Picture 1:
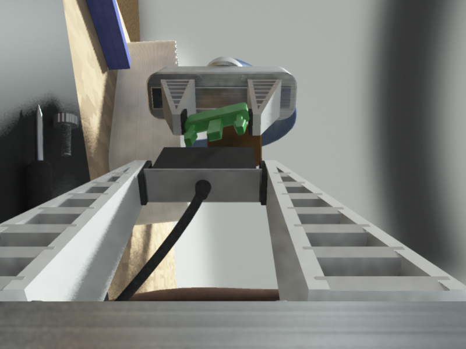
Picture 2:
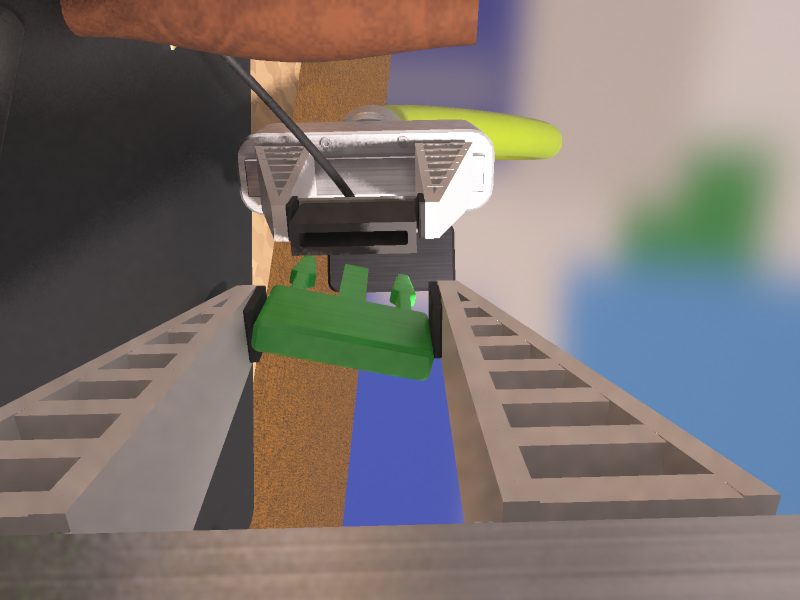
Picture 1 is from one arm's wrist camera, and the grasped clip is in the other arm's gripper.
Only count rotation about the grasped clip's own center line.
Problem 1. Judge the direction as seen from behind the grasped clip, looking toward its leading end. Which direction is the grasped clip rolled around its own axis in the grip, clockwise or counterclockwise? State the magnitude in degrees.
Clockwise, 13°

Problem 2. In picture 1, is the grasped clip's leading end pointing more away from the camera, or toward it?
Toward
